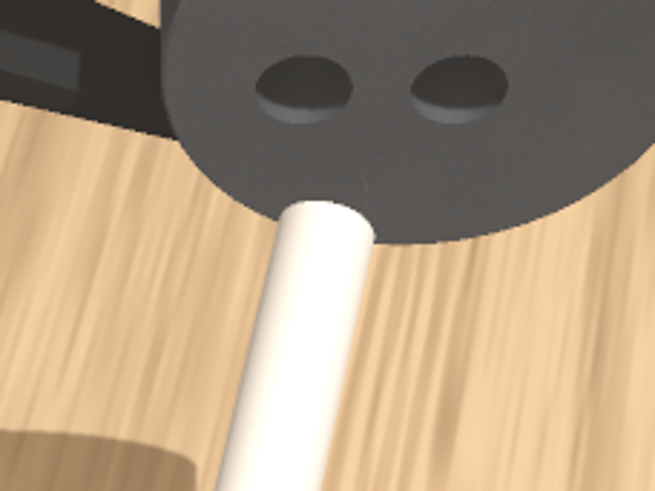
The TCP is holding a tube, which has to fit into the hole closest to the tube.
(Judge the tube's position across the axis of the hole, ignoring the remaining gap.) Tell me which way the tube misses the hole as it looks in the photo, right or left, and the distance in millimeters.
Right, 1.6 millimeters

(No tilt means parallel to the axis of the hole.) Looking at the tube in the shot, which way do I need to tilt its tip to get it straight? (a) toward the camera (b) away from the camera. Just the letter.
b

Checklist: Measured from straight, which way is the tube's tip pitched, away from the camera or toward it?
The tip is pitched 3° toward the camera.

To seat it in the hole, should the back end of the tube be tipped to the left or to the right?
right

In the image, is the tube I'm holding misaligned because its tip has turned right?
Yes

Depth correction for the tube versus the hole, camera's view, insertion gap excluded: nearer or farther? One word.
farther

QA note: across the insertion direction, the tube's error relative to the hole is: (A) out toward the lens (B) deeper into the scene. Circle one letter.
A
